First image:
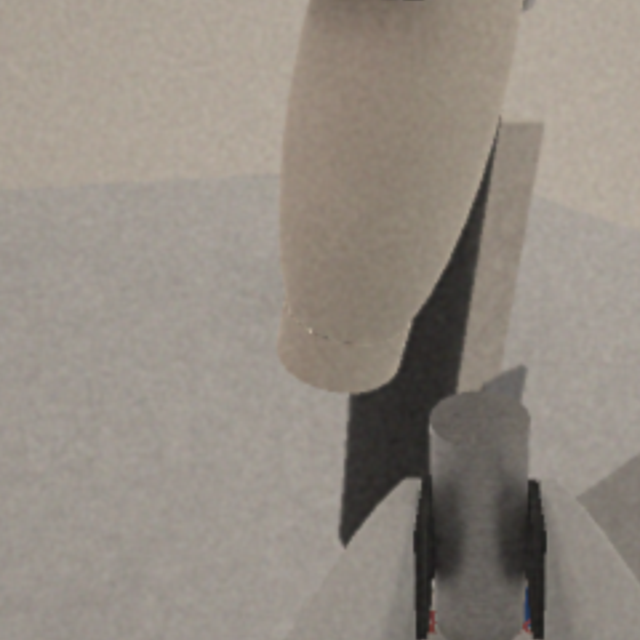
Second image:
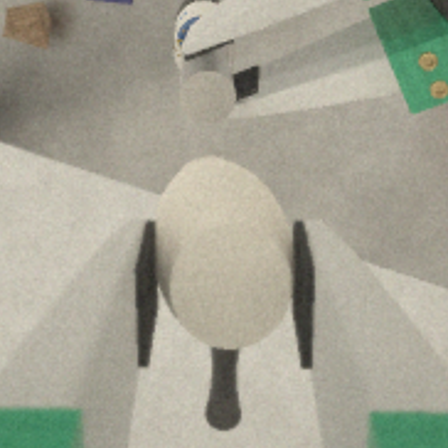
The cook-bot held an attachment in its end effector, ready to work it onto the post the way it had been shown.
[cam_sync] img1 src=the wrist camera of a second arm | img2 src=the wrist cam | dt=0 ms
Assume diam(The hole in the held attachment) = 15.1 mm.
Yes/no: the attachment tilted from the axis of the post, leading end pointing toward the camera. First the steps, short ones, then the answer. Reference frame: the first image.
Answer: If it were straight, the attachment would be seen about 63° from end-on
It's seen about 50° from end-on
Its tail end leans 63 - 50 = 13° toward the camera, so its leading end points away from the camera
Answer: no
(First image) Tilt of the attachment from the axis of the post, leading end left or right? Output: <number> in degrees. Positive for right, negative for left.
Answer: -15
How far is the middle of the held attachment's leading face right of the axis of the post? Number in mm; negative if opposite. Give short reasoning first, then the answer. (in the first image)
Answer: Leading end at x=339, y=351, post at x=479, y=417
Gap along the axis ≈ 5.1 mm
Pushed straight on, it lands at x=341, y=380
Its miss has a component of 136.2 px left
Scale that way ≈ 6.65 px/mm
Offset = 136.2 / 6.65 = 20.5 mm
Answer: -20.5
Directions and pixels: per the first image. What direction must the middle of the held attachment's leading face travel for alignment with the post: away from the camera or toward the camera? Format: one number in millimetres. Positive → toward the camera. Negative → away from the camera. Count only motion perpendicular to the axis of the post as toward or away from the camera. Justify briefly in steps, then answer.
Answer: The first image: leading end at x=339, y=351, post at x=479, y=417
The second image: leading end at x=209, y=193, post at x=207, y=97
Let g be the gap along the axis, d the offset away from the first image's camera, and s the offset to the right in the first image
s ≈ -20.5 mm
In the first image it looks 10.0 mm out along the axis: 0.83 g + 0.55 d + 0.07 s = 10.0
In the second image it looks -1.2 mm across the axis (right is positive): -0.87 d - 0.5 s = -1.2
Solving: g = 5.1 mm, d = 13.2 mm
Answer: 13.2
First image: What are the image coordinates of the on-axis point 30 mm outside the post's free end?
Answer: x=479, y=217
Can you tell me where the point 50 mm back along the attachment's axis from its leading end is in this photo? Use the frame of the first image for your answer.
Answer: x=414, y=31
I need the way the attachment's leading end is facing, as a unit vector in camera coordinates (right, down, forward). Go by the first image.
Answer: [-0.28, 0.82, 0.49]
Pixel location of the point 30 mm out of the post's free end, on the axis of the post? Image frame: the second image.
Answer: x=211, y=152
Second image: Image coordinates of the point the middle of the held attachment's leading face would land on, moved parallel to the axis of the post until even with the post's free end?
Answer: x=208, y=183
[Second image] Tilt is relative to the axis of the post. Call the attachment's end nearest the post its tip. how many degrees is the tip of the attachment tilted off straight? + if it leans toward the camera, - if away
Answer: -19°
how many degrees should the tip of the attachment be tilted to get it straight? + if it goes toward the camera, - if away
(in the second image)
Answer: +19°
